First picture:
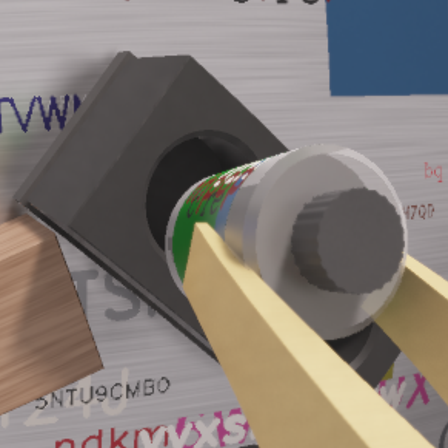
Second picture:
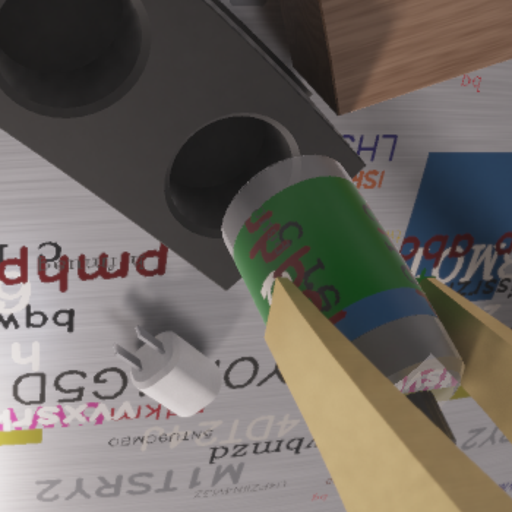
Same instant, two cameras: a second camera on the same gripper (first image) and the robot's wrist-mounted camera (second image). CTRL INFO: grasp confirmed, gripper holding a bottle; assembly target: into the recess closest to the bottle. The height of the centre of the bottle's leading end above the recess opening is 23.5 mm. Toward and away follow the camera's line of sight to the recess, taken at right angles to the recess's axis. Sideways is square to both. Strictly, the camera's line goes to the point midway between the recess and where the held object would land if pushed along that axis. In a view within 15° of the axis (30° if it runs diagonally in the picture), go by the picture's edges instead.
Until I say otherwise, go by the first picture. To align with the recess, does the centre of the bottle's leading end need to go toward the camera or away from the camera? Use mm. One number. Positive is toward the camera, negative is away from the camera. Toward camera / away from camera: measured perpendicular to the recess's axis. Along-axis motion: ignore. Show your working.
The first picture: leading end at (229, 244), recess at (207, 203)
The second picture: leading end at (283, 203), recess at (234, 178)
Let g be the gap along the axis, d the offset away from the first picture's camera, and s the offset downward in the first picture
s ≈ 8.3 mm
In the first picture it looks 9.0 mm out along the axis: 0.47 g + 0.88 d - 0.03 s = 9.0
In the second picture it looks 11.7 mm out along the axis: 0.6 g - 0.66 d - 0.44 s = 11.7
Solving: g = 23.4 mm, d = -2.0 mm
Final answer: -2.0
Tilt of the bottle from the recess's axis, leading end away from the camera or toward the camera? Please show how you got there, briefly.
Leading end at (229, 244)
50 mm back along its center line: (305, 242)
If it were straight, that would be at (335, 292)
The difference has a component of 40.3 px toward the camera
At about 3.74 px/mm, that's 40.3 / 3.74 = 10.8 mm
Its tail end leans asin(10.8 / 50) = 12° that way, so its leading end points away from the camera
Final answer: away
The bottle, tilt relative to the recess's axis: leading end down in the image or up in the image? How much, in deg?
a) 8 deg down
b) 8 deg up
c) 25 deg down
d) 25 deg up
a
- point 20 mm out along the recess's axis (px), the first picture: (239, 214)
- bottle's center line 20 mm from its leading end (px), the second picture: (317, 261)
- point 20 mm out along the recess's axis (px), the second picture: (256, 218)
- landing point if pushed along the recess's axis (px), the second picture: (253, 157)
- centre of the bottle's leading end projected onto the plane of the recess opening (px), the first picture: (192, 228)
